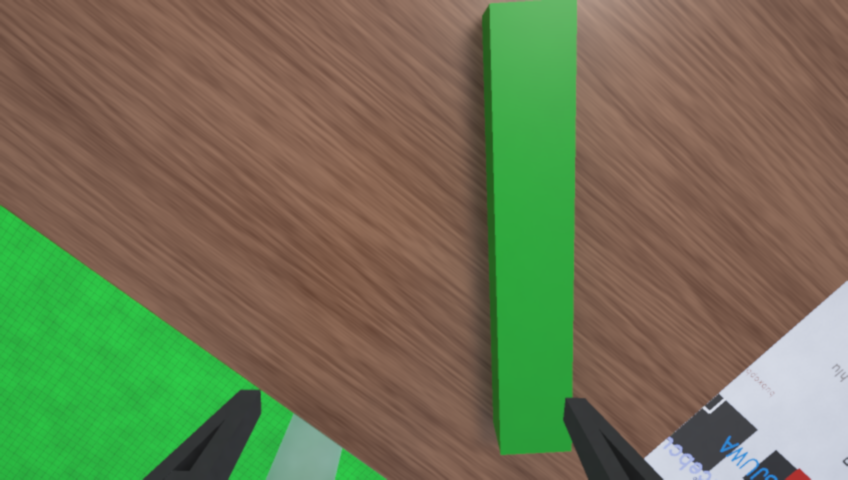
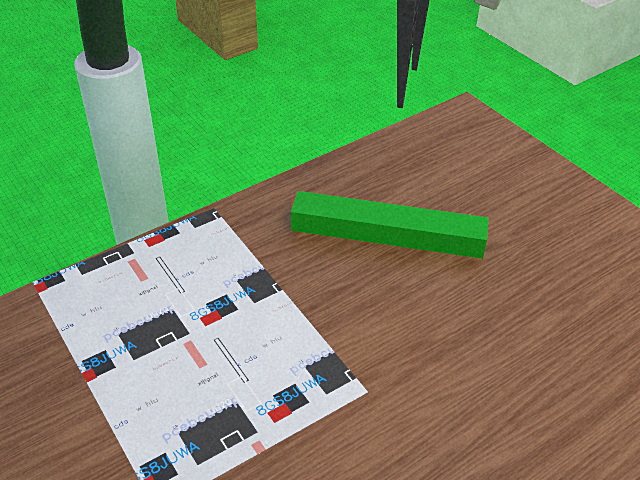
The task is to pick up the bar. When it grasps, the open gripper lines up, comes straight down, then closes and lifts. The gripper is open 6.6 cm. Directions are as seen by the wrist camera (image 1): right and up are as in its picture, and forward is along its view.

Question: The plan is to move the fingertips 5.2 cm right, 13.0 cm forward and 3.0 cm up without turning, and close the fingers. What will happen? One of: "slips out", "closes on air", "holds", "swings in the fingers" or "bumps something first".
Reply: holds

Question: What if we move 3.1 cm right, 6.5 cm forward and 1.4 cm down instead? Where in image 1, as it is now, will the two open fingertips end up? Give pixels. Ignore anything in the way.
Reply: (412, 383) and (605, 388)
